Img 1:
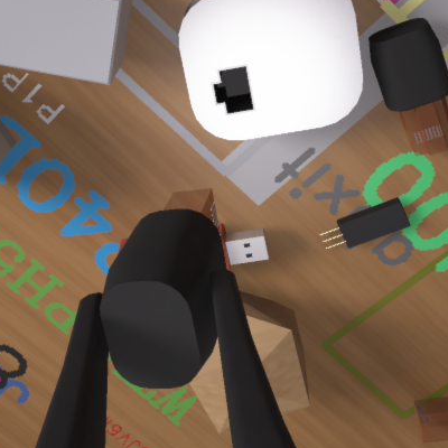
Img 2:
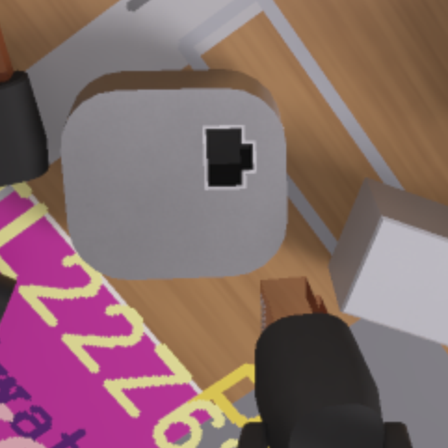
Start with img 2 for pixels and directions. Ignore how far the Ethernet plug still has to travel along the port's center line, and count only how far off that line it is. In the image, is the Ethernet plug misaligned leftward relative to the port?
No
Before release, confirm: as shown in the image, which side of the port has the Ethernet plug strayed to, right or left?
Right
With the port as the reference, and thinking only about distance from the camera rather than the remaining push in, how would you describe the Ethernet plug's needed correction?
Closer to the camera
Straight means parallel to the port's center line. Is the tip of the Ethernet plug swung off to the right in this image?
No.
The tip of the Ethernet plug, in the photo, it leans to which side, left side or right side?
left
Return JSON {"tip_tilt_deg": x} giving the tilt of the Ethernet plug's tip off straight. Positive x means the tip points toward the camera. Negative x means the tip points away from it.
{"tip_tilt_deg": 6}
